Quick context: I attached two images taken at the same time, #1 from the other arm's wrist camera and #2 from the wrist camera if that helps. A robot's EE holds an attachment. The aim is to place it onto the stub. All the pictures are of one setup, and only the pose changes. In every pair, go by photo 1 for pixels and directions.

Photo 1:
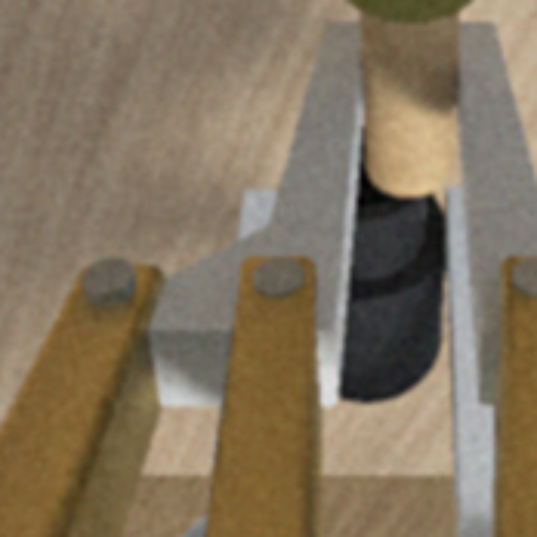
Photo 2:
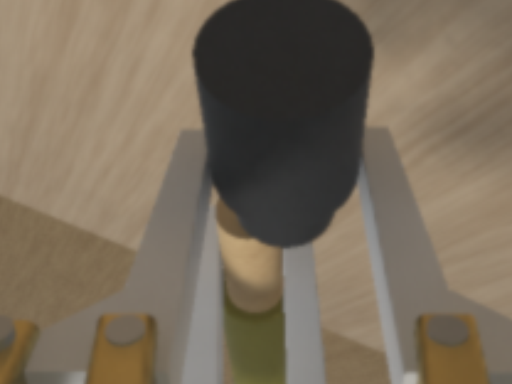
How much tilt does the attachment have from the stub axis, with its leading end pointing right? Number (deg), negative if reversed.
0
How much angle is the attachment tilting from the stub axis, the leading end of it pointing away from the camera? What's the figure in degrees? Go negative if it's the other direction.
0
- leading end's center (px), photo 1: [361, 171]
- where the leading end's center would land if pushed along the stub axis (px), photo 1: [361, 162]

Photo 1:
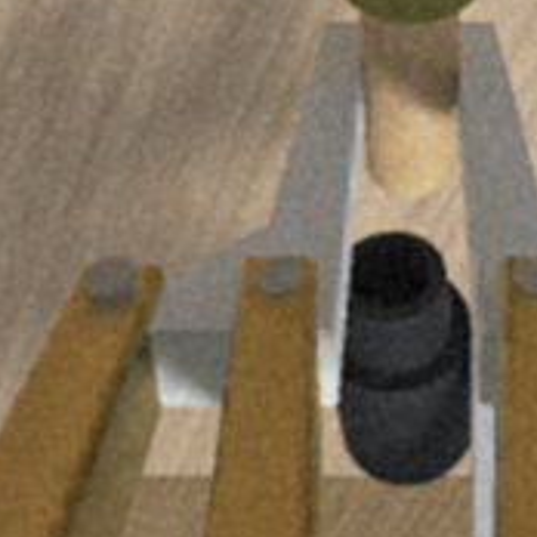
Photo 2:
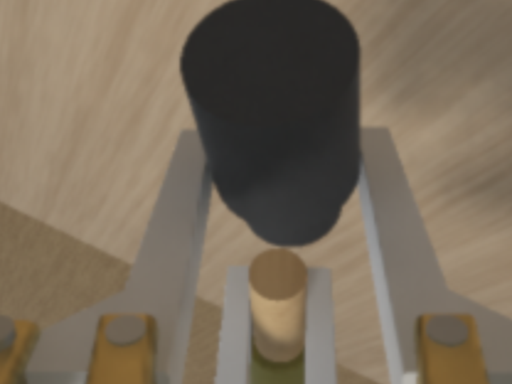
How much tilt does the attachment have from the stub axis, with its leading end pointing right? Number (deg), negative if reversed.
-4
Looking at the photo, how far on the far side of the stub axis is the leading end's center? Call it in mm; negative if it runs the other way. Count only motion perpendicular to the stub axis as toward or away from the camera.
+0.3
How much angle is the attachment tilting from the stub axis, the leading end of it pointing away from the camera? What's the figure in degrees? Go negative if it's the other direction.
+3
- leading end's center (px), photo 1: [389, 273]
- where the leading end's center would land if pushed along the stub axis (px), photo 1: [387, 161]

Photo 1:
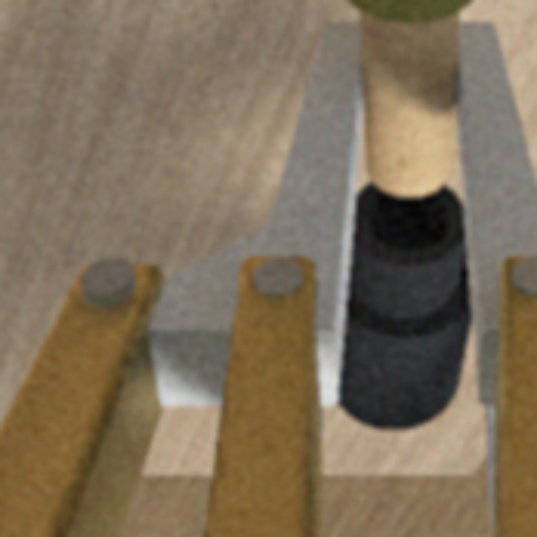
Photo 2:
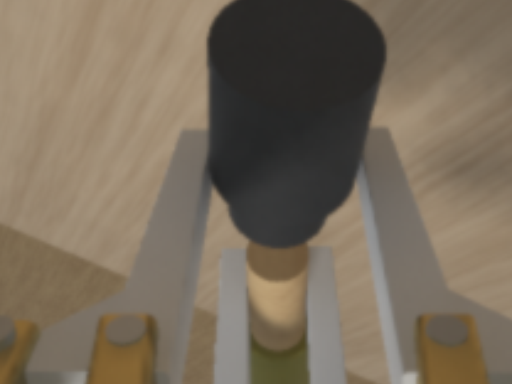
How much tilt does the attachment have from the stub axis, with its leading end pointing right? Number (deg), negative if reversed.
+4
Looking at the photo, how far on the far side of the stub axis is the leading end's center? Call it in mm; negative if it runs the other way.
+1.9
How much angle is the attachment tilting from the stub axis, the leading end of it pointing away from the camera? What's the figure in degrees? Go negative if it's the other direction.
0
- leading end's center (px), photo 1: [408, 216]
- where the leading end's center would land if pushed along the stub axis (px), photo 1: [408, 152]

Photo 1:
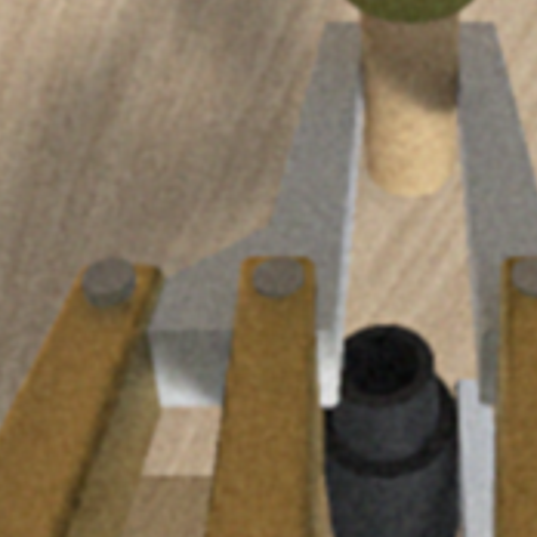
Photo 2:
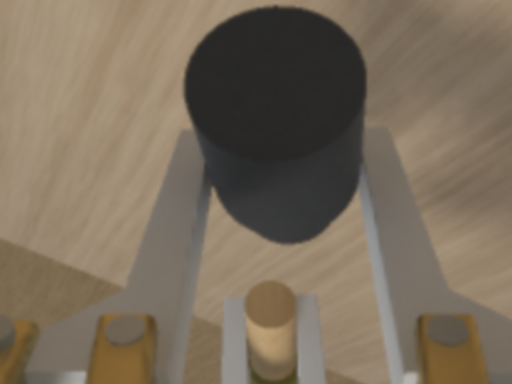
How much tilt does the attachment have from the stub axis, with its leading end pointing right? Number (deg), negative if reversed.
-3
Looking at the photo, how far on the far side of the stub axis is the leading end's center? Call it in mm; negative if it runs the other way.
-2.5
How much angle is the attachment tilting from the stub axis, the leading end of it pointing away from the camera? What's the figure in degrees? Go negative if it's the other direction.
+11
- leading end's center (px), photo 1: [381, 363]
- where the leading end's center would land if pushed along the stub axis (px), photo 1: [376, 175]

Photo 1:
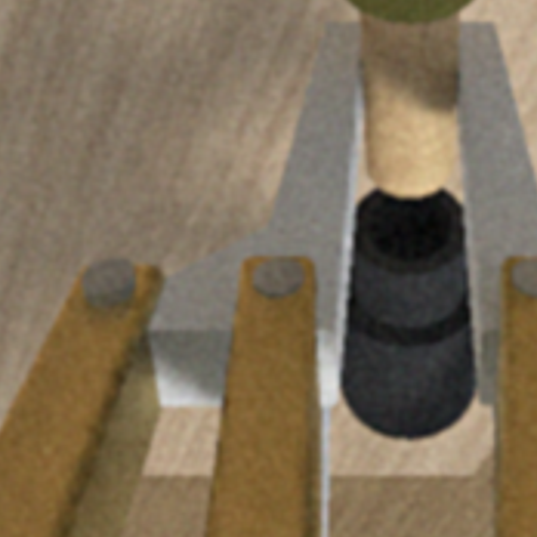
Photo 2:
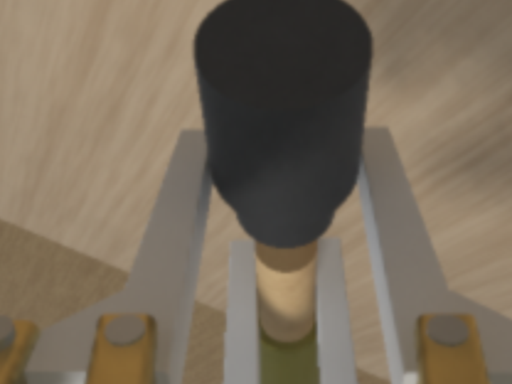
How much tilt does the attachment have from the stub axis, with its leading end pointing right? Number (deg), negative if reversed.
0
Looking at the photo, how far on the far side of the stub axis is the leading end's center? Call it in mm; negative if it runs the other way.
0.0
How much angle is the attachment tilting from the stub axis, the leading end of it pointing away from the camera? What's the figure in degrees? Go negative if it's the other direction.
0
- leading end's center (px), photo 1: [409, 224]
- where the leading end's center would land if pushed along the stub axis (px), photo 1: [409, 162]

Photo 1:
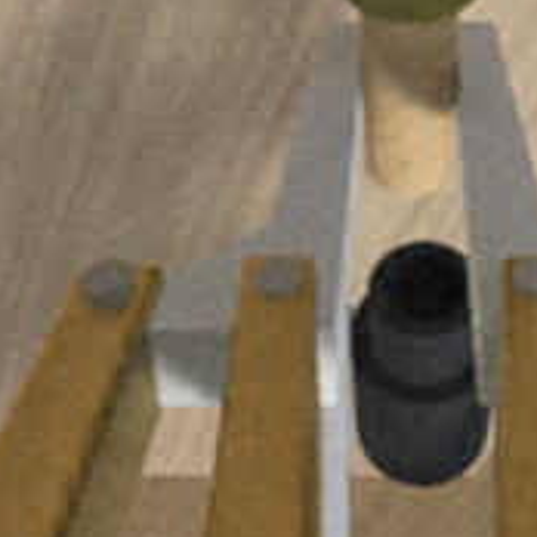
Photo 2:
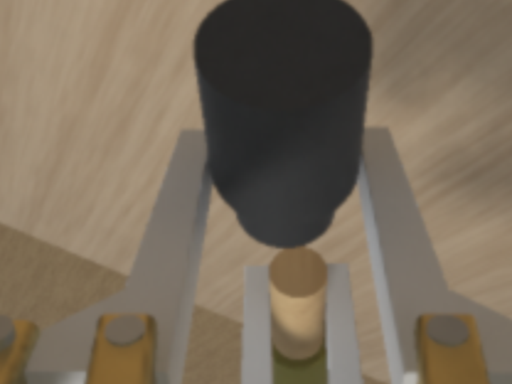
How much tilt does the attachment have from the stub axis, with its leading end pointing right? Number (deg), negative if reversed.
0
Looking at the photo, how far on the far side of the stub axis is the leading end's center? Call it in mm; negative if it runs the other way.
-1.5
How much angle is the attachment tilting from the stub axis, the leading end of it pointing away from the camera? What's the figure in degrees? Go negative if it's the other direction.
0
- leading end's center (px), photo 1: [425, 286]
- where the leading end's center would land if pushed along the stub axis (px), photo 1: [427, 170]
